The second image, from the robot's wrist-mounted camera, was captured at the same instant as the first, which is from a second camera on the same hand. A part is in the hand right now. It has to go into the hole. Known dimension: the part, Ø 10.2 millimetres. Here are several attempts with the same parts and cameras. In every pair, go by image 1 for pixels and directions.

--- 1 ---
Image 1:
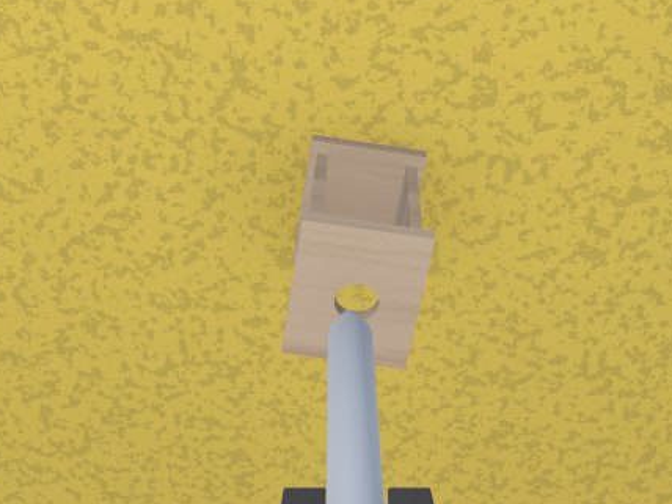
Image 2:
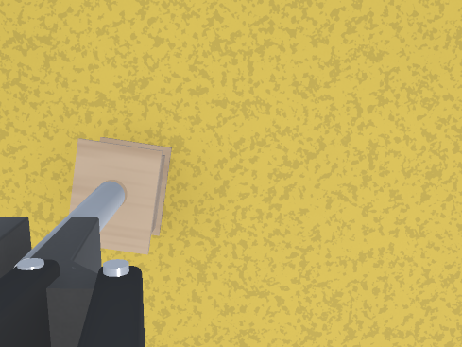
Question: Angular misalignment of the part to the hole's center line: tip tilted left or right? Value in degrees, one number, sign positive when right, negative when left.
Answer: -2
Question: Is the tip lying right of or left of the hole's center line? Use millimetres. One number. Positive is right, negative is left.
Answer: -1.7
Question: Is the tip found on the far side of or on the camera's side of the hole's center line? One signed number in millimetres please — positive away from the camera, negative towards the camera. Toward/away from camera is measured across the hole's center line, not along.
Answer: +2.1
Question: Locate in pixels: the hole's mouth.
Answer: (356, 302)
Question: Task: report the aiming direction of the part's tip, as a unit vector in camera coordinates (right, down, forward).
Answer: [0.00, -0.33, 0.94]

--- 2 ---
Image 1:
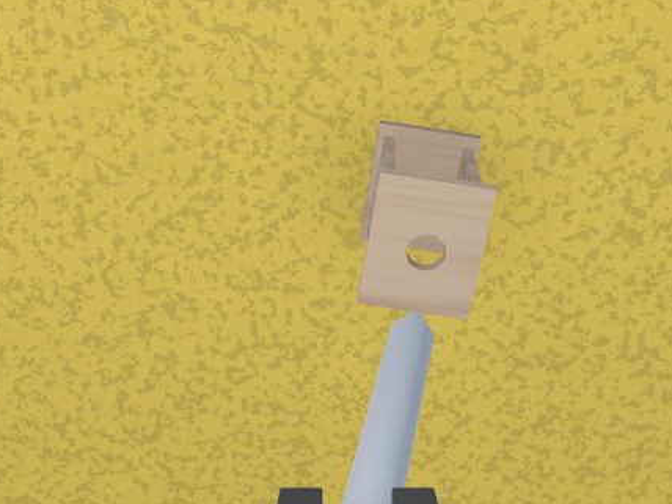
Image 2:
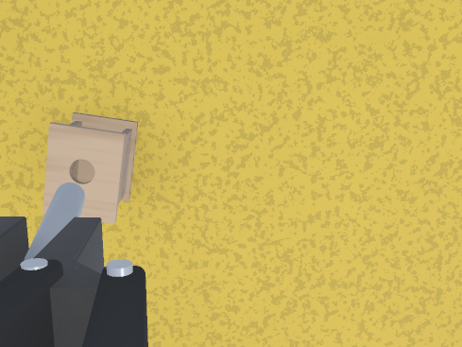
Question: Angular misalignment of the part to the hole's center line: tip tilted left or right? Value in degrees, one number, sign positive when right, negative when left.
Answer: +9
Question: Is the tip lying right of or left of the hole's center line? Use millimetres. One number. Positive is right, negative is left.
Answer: -4.1
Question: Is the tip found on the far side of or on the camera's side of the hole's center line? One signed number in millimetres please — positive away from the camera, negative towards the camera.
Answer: -0.5
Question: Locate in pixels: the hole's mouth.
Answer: (426, 252)
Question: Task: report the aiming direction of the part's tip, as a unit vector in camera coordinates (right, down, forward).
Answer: [0.20, -0.33, 0.92]

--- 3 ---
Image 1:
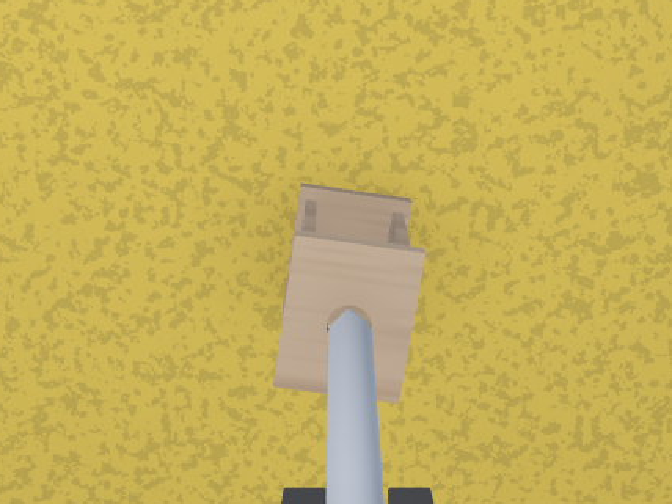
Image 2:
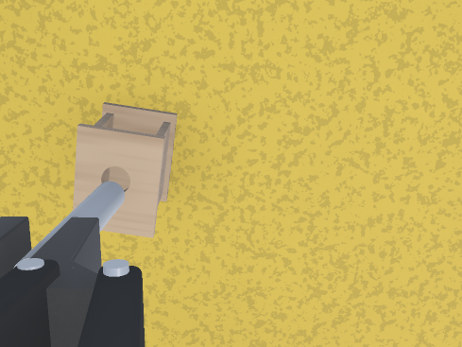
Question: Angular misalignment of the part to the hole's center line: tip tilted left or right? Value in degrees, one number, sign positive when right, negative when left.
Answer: 0
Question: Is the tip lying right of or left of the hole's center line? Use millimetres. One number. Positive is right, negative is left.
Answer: +0.2
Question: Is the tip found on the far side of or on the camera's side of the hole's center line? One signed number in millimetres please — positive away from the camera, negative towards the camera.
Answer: -3.3
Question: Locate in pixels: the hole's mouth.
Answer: (349, 326)
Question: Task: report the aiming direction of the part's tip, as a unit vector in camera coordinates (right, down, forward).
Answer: [0.00, -0.33, 0.94]

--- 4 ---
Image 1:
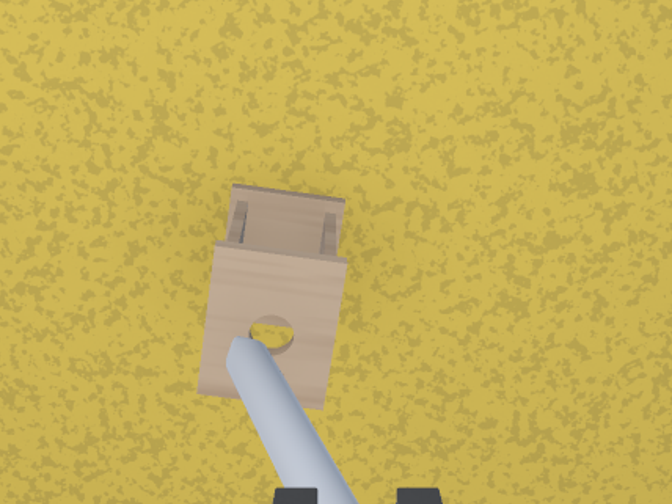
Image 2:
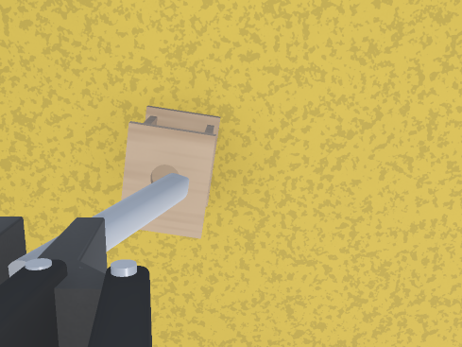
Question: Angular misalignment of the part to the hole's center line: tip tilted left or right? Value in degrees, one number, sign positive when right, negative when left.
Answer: -19
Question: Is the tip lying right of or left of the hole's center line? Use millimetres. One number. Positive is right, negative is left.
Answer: -7.7
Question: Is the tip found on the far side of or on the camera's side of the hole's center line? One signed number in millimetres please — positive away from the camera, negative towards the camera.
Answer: +1.5
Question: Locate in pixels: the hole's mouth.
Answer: (271, 335)
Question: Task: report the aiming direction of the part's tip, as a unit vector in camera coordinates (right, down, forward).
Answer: [-0.34, -0.25, 0.91]
